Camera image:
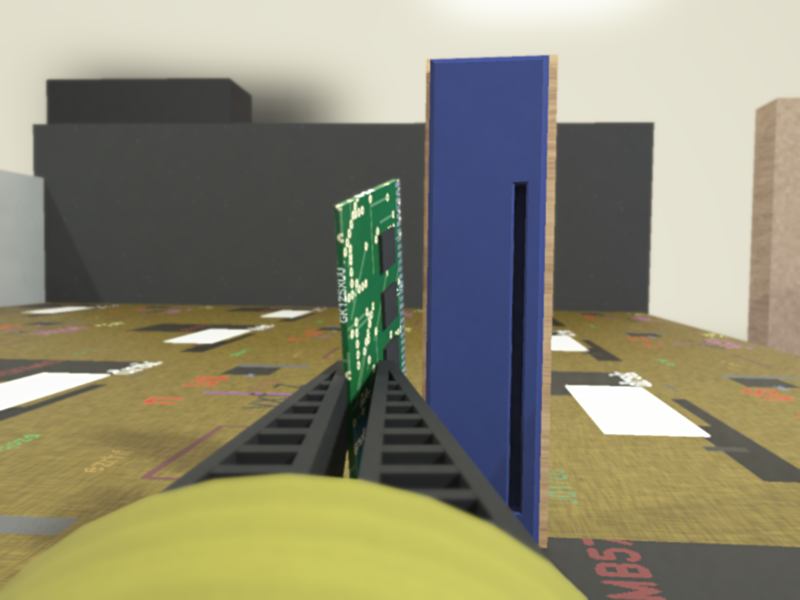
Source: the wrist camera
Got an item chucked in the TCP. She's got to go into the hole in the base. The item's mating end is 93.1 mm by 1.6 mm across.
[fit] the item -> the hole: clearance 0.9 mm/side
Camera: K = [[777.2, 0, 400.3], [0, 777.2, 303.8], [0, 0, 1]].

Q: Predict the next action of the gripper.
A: Tilt the item's tail end 4° right and 12° up in the image, pivoting on its leading end. Shift the item 30 mm right and 1 mm down in the image. Then push it straight in.
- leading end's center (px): (402, 351)
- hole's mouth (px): (517, 350)
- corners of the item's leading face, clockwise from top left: (393, 188), (399, 188), (410, 497), (404, 496)
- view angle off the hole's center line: 6°
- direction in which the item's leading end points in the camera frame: [0.24, -0.26, 0.93]
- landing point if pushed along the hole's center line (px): (412, 344)
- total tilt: 13°
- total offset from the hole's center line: 30 mm
